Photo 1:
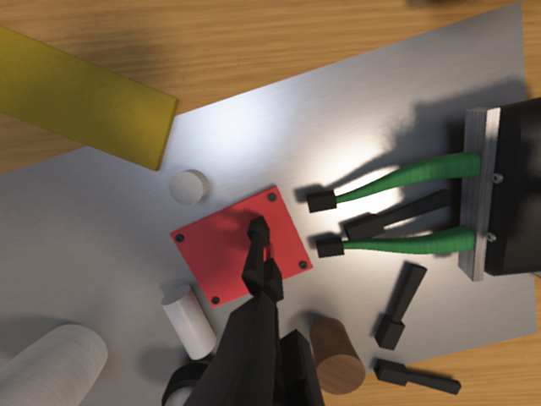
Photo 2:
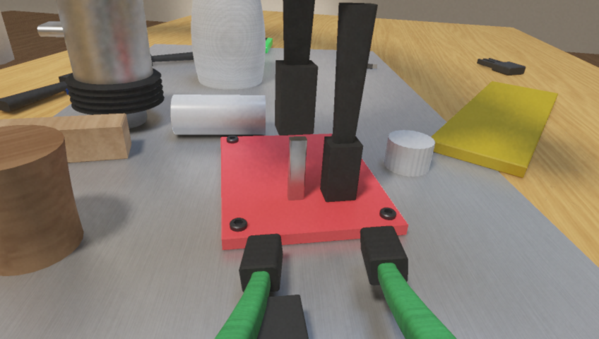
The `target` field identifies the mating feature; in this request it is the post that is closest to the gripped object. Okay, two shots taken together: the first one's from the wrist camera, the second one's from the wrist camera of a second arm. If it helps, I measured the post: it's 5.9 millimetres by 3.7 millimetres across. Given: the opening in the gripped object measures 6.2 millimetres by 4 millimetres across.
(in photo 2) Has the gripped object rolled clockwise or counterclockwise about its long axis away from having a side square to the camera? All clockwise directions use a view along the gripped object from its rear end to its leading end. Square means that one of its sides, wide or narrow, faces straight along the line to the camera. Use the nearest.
Counterclockwise
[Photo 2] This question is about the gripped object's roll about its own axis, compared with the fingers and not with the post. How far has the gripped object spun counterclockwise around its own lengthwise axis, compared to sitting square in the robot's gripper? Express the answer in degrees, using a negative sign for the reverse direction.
-12
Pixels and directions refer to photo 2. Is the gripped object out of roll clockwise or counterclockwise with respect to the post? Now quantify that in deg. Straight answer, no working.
2 deg counterclockwise
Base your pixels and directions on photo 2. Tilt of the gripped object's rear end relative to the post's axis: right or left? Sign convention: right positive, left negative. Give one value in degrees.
0
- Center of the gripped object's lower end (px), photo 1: x=269, y=269
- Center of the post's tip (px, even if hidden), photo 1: x=270, y=263
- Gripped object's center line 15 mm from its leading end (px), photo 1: x=269, y=284
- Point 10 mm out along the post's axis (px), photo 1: x=270, y=272
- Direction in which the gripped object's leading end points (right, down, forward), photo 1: [0.00, -0.24, 0.97]
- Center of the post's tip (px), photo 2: x=298, y=138
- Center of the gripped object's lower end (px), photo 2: x=293, y=129
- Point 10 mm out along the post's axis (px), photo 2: x=299, y=110
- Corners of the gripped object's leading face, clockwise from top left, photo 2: x=274, y=125, x=307, y=123, x=314, y=134, x=278, y=136
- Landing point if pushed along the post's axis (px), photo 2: x=293, y=137
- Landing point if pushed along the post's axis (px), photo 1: x=270, y=266
